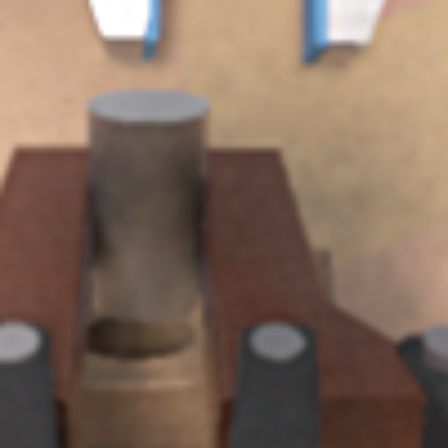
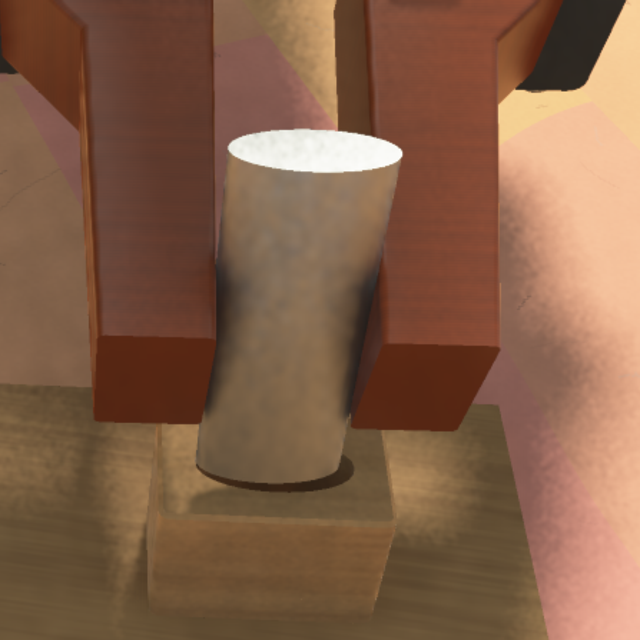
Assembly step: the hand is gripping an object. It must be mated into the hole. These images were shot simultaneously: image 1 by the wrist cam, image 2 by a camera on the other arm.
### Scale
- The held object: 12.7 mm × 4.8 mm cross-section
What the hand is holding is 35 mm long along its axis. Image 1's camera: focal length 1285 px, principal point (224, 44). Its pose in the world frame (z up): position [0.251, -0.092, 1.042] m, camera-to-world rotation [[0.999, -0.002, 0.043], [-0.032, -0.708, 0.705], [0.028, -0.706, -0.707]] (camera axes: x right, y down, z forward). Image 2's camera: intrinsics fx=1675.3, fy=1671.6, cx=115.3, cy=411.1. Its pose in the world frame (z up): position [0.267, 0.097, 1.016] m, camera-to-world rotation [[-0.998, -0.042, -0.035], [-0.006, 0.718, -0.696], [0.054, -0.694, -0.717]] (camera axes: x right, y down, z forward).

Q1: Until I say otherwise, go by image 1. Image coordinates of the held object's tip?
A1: (145, 304)

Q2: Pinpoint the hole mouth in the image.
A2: (136, 336)

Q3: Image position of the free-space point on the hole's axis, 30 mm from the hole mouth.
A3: (130, 182)

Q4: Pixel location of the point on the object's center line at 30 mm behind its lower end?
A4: (148, 137)

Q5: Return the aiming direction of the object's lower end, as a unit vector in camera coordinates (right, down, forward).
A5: [-0.05, 0.73, 0.68]

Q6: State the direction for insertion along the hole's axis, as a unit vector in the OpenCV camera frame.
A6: [-0.03, 0.71, 0.71]

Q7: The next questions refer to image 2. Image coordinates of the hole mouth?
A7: (274, 464)

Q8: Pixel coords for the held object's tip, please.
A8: (267, 462)

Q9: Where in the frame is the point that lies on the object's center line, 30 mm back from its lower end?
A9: (307, 202)

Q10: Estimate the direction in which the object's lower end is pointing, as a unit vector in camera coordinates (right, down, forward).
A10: [-0.03, 0.67, 0.74]

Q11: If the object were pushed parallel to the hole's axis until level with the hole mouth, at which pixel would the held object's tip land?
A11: (263, 485)

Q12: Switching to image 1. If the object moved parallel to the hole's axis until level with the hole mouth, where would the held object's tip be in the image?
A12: (146, 318)

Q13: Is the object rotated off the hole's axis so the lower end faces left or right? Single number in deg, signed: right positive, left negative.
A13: -1

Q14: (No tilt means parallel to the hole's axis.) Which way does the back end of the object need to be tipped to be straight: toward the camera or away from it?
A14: The back end needs to be tipped toward the camera.

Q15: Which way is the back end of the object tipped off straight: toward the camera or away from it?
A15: The back end is tipped away from the camera.

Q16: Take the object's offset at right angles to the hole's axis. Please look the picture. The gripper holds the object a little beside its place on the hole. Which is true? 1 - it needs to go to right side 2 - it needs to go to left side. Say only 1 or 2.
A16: 2

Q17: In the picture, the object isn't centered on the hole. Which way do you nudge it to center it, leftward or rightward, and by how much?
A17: Leftward, 1.3 mm

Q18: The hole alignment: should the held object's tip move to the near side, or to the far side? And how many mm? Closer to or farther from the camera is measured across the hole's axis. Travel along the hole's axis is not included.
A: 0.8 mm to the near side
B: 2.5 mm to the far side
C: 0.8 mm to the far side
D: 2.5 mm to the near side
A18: D

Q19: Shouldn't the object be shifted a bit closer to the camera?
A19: Yes

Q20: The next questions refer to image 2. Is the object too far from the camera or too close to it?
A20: Too close to the camera, by 2.7 mm.

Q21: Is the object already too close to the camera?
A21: Yes
